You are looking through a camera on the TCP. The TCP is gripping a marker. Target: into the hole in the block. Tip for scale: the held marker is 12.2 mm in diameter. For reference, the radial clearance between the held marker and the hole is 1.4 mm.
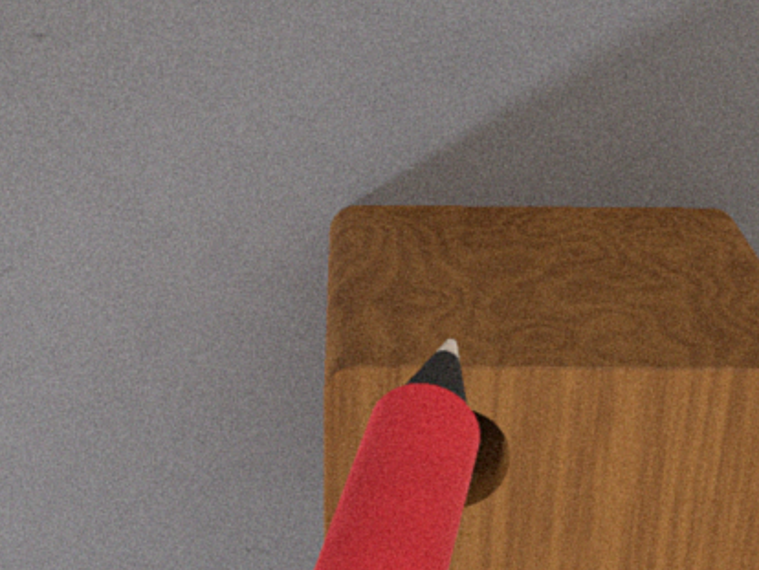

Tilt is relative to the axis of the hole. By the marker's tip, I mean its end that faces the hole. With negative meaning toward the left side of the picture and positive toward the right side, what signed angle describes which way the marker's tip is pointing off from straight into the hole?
+12°
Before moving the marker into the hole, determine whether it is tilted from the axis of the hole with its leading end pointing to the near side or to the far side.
Near side
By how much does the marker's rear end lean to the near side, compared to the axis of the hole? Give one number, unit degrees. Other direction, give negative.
-3
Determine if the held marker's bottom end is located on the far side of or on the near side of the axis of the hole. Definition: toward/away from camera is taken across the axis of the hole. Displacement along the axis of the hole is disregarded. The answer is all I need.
Near side
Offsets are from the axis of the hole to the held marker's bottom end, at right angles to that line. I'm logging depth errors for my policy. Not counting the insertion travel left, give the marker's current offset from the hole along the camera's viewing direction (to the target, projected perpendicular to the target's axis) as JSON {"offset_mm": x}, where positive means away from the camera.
{"offset_mm": -19}
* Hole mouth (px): (452, 459)
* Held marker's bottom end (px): (451, 343)
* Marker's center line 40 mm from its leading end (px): (393, 532)
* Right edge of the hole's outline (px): (509, 451)
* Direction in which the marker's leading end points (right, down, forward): [0.19, -0.56, 0.80]
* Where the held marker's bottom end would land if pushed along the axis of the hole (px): (448, 322)
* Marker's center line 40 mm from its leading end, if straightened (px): (475, 510)
